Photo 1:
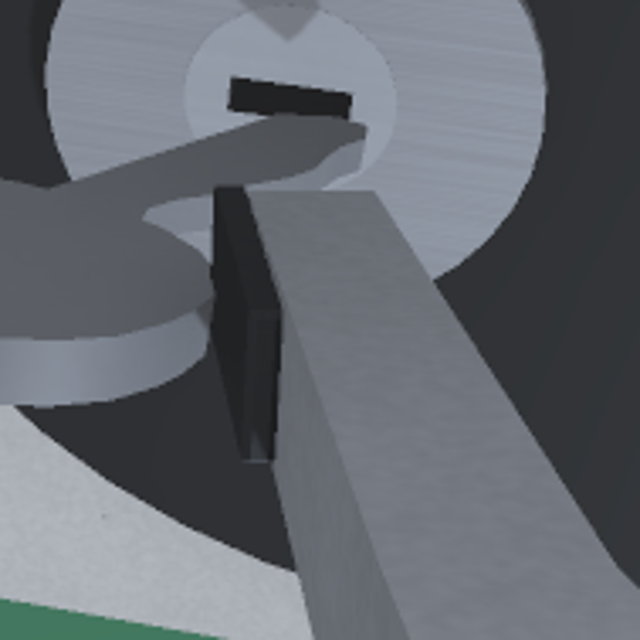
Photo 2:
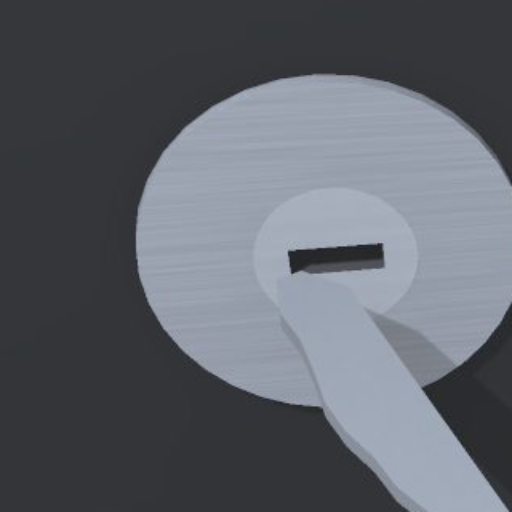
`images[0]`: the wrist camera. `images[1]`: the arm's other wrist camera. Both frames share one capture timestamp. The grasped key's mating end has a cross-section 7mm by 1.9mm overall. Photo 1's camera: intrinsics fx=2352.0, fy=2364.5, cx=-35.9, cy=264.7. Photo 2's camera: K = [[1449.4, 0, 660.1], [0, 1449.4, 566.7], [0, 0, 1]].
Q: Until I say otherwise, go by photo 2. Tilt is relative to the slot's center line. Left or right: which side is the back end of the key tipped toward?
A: Right
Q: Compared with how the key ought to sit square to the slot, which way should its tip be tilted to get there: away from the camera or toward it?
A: Away from the camera
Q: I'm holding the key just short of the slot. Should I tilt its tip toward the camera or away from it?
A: Away from the camera.
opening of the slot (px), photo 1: (289, 101)
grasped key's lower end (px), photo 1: (349, 136)
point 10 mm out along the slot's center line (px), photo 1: (270, 183)
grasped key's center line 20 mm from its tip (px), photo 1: (187, 195)
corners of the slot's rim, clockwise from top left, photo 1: (230, 76), (353, 93), (348, 127), (227, 110)
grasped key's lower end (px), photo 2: (289, 283)
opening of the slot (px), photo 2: (337, 259)
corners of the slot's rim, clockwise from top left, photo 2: (287, 250), (382, 242), (385, 268), (291, 275)
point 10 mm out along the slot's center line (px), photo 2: (348, 333)
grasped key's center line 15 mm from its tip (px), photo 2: (385, 421)
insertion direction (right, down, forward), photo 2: [-0.24, -0.71, 0.67]
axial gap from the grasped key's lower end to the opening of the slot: 3.0 mm
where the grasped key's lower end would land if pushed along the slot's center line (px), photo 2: (286, 261)
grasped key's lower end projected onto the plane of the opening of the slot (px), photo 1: (353, 112)
